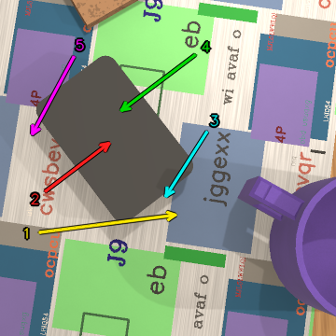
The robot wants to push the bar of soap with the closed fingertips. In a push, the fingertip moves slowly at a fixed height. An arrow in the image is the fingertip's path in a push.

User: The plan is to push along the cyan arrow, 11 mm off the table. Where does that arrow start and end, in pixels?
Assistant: From (206, 132) to (166, 195)

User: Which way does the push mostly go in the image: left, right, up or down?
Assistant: down

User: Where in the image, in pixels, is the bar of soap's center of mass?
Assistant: (114, 140)

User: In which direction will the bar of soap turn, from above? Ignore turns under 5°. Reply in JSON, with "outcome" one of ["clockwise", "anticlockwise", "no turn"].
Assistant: {"outcome": "clockwise"}
